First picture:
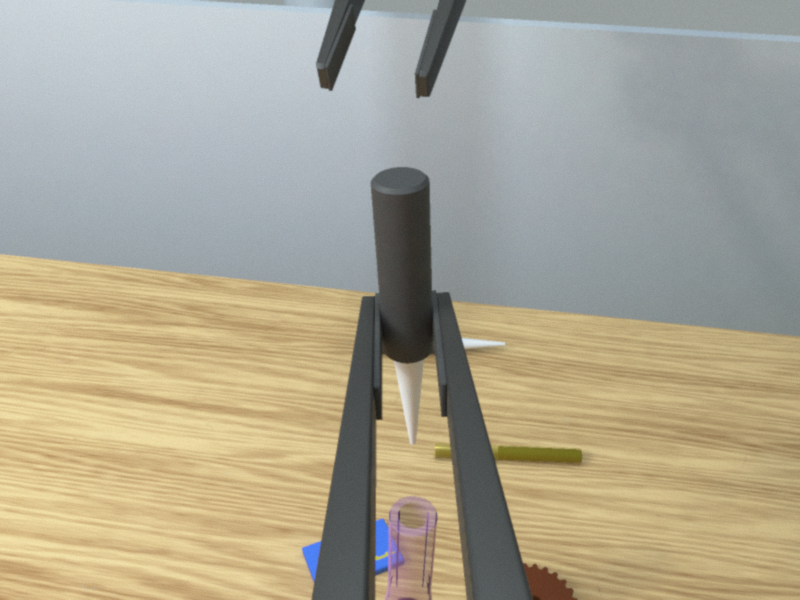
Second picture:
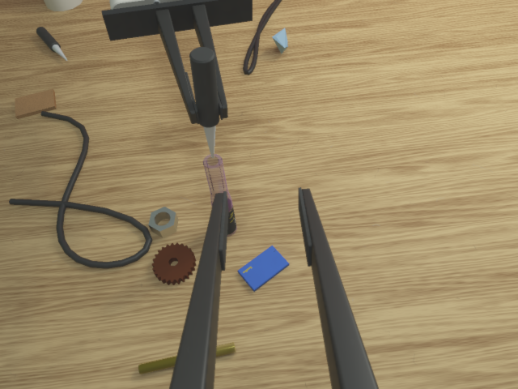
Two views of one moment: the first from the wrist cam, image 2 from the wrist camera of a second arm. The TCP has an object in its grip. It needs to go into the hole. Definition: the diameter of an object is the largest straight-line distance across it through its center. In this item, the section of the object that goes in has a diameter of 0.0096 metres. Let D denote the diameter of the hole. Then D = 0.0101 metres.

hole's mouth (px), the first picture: [413, 515]
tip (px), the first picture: [413, 442]
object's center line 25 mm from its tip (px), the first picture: [410, 384]
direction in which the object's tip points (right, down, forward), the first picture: [0.05, 0.82, 0.57]
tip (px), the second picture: [212, 157]
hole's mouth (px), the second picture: [212, 160]
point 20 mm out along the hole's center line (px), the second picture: [208, 144]
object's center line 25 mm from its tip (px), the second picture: [210, 134]
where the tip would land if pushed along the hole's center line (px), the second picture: [216, 173]
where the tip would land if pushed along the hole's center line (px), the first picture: [411, 482]
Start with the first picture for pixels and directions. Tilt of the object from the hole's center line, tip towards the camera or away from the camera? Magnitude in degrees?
1° towards
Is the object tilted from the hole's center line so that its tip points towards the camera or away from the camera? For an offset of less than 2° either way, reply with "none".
none
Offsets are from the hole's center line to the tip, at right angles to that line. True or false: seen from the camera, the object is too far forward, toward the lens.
False
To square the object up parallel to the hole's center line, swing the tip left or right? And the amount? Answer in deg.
4° left
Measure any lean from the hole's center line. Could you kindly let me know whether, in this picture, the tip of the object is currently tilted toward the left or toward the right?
The tip is tilted toward the right.
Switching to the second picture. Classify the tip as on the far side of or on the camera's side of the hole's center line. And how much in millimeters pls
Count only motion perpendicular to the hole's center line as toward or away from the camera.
13.3 mm to the camera's side
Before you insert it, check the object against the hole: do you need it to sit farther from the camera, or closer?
Farther
